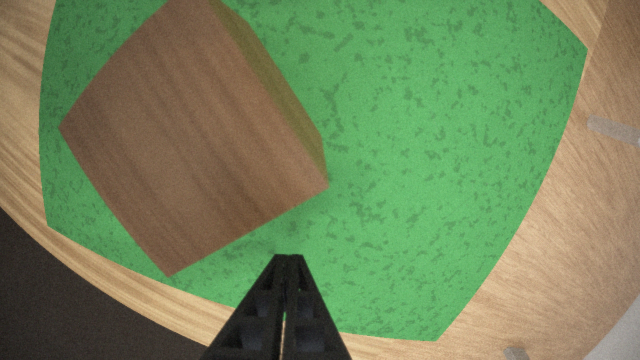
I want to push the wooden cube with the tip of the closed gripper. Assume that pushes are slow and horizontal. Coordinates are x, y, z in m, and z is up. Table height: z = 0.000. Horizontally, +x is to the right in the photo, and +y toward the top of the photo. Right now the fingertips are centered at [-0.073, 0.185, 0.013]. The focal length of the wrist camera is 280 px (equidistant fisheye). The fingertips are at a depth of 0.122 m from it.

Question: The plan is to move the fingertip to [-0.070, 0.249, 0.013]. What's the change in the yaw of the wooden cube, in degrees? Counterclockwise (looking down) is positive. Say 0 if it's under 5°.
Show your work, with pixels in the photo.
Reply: The push goes from [289, 267] to [290, 123].
In the photo, it goes mostly up.
The center of mass is at [205, 128]. Projected to the push's height, it's at [219, 121].
The push's line passes right of the center of mass.
Pushing up, right of the center of mass, turns it counterclockwise.
Answer: 27
